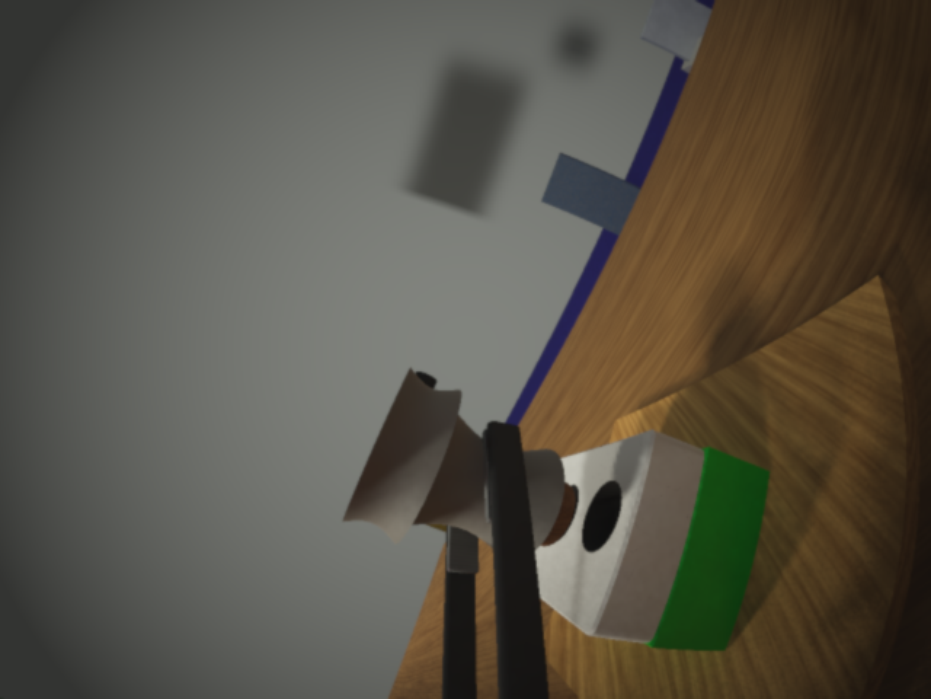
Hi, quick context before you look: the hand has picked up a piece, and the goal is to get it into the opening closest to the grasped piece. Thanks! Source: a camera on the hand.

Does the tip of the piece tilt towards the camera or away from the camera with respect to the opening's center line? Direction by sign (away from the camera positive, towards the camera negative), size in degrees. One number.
8
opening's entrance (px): (600, 516)
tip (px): (555, 514)
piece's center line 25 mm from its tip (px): (490, 491)
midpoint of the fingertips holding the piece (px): (479, 468)
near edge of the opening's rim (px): (618, 520)
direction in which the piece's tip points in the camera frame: [0.90, 0.42, 0.10]
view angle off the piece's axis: 62°
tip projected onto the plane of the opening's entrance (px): (595, 526)
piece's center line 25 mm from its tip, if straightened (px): (487, 491)
